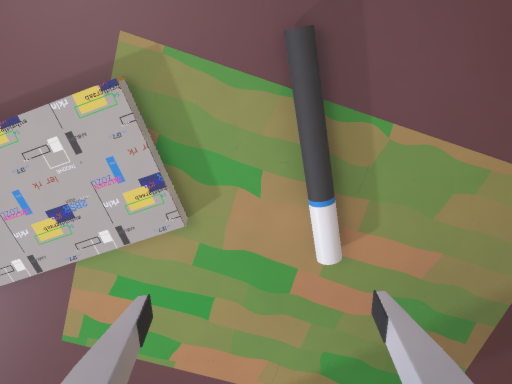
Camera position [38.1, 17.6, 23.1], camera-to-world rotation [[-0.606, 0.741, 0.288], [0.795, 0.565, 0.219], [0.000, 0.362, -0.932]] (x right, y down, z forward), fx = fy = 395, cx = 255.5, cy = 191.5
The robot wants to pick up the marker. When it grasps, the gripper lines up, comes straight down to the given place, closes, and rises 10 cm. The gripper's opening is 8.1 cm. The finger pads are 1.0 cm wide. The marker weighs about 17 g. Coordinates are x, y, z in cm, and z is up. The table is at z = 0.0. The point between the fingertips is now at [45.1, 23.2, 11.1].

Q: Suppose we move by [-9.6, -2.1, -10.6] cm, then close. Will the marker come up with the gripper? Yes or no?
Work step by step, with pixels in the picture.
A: Open fingertips: [262, 43] and [413, 39]
Their height above the table: 0.5 cm
Way in: clear.
The fingers overlap it by 1.2 cm from their tips.
Width at the pads: 1.5 cm
Once gripped, the pads press on it head-on.
Weight: about 17 g
Center of mass: [315, 155], 6.3 cm horizontally from the middle of where it's gripped
The pads can hold that.
Answer: Yes

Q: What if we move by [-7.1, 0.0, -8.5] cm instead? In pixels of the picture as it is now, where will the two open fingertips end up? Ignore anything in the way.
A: [264, 112] and [421, 108]

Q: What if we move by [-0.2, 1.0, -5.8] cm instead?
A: [198, 240] and [358, 237]

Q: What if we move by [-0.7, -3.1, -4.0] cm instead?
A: [123, 202] and [307, 198]
